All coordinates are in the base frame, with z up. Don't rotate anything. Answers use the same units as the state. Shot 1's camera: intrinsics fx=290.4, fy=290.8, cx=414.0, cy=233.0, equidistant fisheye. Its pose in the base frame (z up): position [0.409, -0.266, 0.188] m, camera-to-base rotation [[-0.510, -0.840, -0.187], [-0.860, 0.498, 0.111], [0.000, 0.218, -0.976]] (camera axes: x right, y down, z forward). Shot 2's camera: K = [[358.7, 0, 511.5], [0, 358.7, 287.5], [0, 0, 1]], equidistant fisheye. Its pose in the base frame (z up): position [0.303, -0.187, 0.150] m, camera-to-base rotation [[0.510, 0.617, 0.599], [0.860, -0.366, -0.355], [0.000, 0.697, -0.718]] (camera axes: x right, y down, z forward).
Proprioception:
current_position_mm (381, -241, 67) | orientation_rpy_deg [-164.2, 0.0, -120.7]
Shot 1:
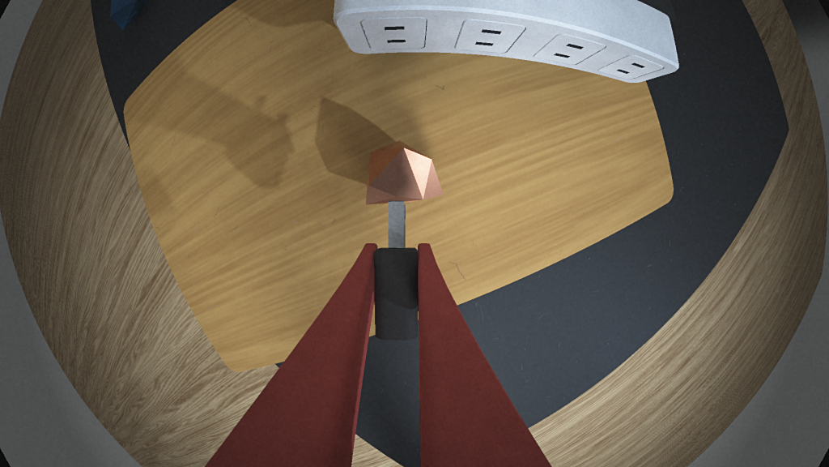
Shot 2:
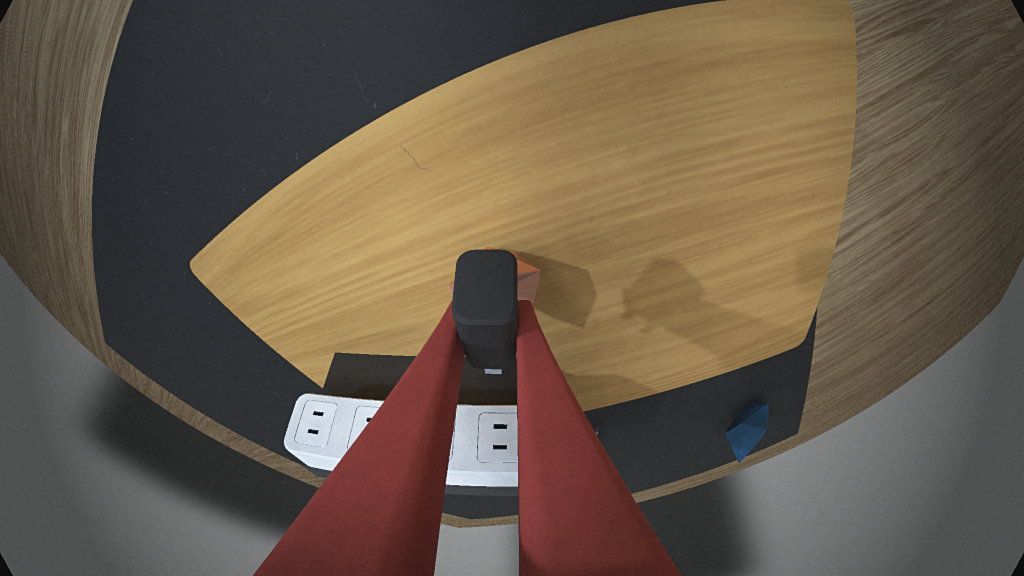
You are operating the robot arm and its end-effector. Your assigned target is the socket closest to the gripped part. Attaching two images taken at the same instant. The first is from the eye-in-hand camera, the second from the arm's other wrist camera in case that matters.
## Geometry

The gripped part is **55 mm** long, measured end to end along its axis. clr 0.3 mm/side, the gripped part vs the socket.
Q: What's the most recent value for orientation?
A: [-164.2, 0.0, -120.7]
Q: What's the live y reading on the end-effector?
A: -241 mm
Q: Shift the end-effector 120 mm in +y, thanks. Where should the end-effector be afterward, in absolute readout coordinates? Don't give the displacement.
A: (381, -121, 67)
